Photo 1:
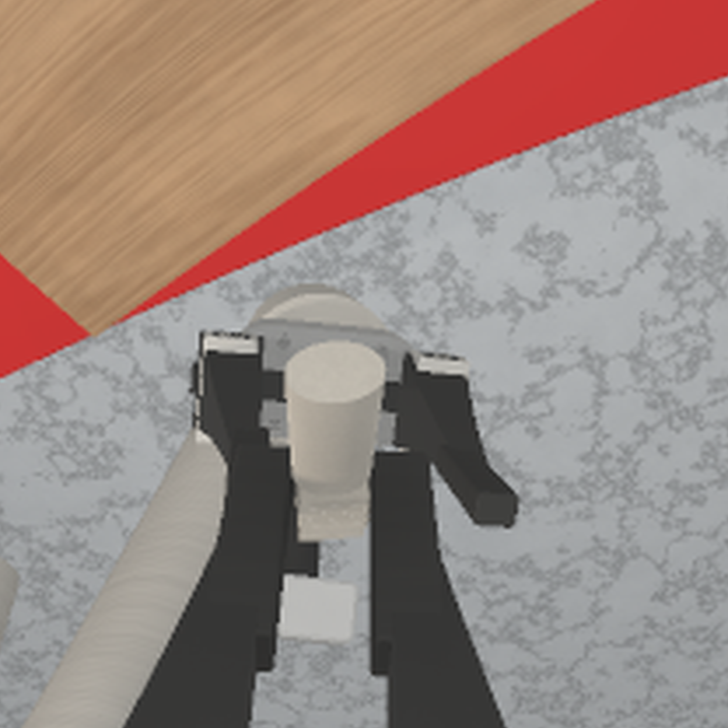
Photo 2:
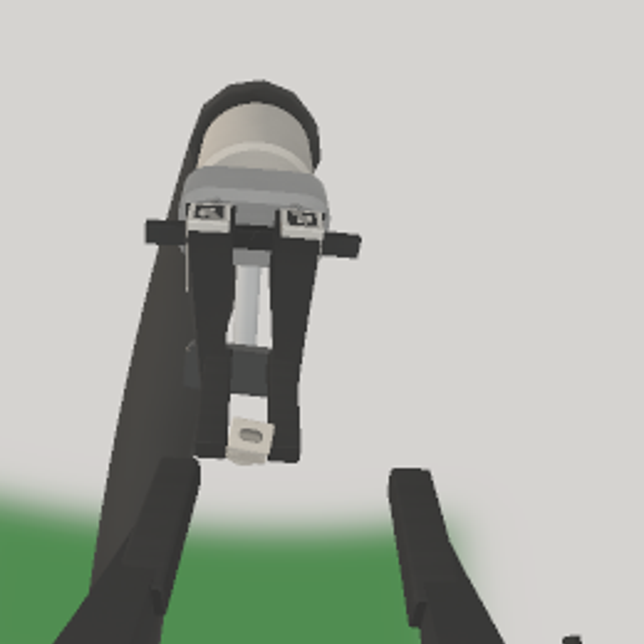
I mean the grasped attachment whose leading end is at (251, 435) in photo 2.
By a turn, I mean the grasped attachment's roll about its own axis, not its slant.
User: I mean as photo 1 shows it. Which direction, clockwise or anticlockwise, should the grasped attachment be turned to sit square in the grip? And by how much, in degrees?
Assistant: 7.7° clockwise
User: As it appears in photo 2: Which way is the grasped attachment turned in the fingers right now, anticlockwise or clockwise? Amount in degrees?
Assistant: 7.7° clockwise
